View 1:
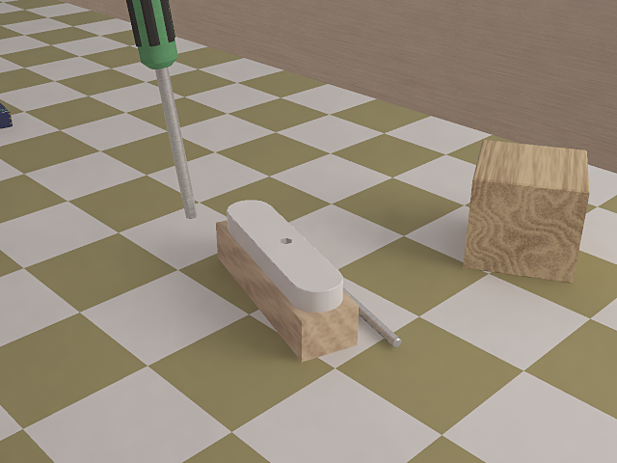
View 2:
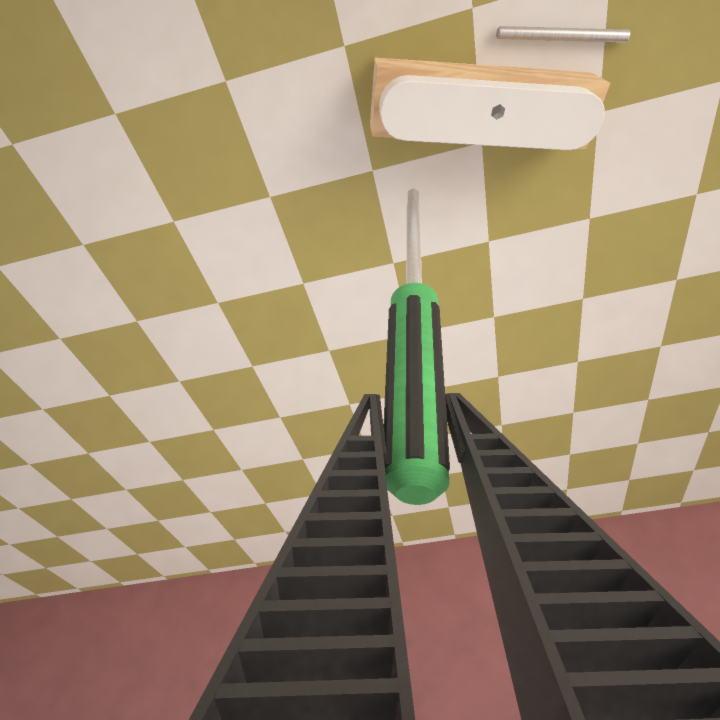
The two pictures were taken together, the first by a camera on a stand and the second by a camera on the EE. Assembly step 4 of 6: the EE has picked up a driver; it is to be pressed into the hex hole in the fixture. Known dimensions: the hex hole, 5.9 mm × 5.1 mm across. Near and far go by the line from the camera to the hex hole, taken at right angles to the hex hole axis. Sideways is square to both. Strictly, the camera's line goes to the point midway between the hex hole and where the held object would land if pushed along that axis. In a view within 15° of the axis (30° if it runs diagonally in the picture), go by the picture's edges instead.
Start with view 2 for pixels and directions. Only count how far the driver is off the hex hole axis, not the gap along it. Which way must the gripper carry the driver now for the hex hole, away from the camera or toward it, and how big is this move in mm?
Toward the camera, 8.2 mm.
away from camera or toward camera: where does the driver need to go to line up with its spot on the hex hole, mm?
toward camera, 8.2 mm
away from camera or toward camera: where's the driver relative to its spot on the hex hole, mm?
away from camera, 8.2 mm
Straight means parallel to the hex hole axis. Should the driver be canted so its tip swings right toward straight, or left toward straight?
Left
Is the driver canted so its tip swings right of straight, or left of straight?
Right
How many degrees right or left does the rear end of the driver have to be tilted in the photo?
7° right.
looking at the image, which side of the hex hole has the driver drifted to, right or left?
left
